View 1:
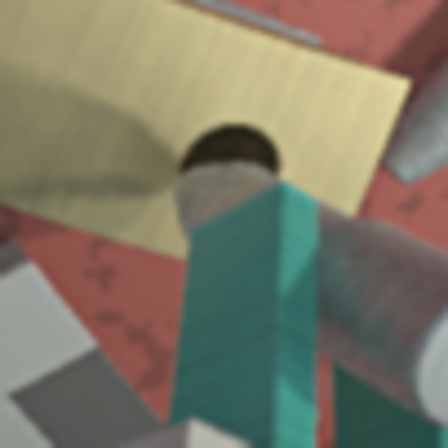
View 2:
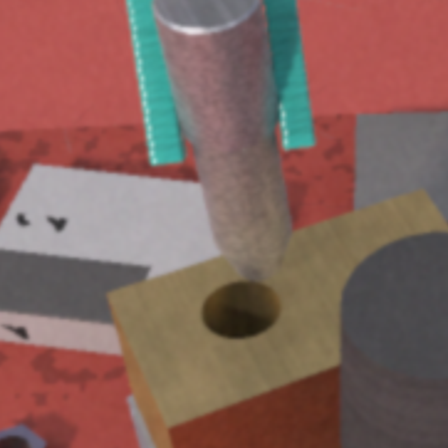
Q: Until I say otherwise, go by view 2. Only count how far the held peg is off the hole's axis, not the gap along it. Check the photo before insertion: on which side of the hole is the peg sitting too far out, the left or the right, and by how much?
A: The right, 4.3 mm
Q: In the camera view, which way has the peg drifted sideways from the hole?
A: To the right
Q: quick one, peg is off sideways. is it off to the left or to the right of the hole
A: to the right
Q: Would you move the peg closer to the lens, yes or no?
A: Yes
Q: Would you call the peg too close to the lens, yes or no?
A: No
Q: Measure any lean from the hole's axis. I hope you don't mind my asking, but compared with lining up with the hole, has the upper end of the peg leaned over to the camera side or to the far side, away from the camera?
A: Camera side
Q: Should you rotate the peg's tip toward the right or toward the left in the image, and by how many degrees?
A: Toward the left, 1.7°
